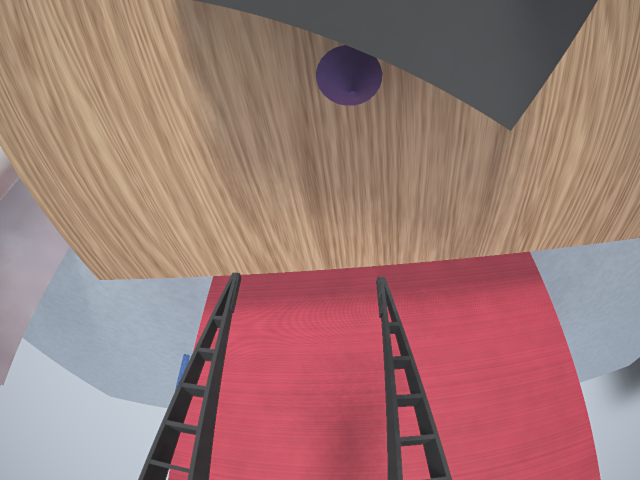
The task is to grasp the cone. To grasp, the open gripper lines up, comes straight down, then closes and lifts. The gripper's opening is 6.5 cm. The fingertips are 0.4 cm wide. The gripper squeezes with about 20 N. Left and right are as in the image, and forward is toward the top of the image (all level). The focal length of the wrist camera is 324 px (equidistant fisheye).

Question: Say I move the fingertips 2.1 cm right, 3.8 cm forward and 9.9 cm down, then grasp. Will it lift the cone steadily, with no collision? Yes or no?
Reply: No

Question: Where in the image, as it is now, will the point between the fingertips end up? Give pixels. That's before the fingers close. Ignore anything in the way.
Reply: [348, 113]

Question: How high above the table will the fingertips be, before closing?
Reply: 2.0 cm
